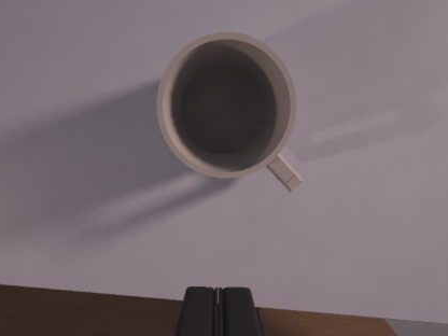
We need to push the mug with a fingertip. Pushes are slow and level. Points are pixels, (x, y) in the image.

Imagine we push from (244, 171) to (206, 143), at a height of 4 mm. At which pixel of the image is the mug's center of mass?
(230, 116)

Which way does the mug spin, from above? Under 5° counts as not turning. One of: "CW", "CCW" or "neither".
CW
